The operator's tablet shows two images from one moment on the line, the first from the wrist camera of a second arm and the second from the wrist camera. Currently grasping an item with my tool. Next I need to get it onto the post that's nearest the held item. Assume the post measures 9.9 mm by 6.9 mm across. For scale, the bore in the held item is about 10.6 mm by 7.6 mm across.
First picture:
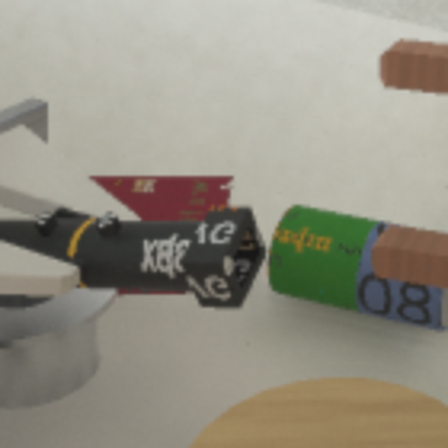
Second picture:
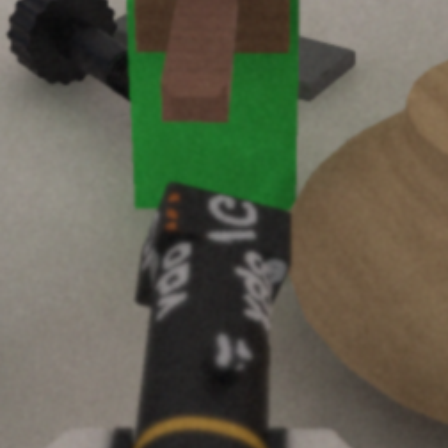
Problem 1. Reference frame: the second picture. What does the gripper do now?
Swing the item's back end 8.9° to the near side, pivoting on its leading end. Twist it 18.3° counterclockwise, as seen from its back end. Shift the item 0.5 cm left and 0.4 cm to the near side. Then push it straight on.
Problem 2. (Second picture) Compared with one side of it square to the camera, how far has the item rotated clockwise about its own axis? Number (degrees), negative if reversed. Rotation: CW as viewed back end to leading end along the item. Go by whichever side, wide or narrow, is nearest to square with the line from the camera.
14.3
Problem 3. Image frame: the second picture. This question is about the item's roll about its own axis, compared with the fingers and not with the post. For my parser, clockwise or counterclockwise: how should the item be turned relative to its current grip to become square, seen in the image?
counterclockwise
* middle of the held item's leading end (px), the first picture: [246, 256]
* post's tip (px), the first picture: [375, 248]
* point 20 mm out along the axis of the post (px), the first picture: [282, 233]
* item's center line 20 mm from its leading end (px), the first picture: [158, 255]
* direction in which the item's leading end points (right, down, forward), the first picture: [0.97, -0.02, -0.25]
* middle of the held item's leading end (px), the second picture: [215, 232]
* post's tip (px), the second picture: [193, 107]
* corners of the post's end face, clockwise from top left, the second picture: [171, 96], [215, 97], [215, 117], [172, 117]
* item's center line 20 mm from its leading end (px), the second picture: [207, 352]
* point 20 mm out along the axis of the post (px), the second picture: [184, 179]
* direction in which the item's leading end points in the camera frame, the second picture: [-0.01, -0.53, 0.85]
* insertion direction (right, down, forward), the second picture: [-0.02, -0.39, 0.92]
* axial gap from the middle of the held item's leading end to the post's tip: 2.6 cm
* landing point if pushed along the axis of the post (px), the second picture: [224, 132]
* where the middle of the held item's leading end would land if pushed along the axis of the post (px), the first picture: [368, 277]
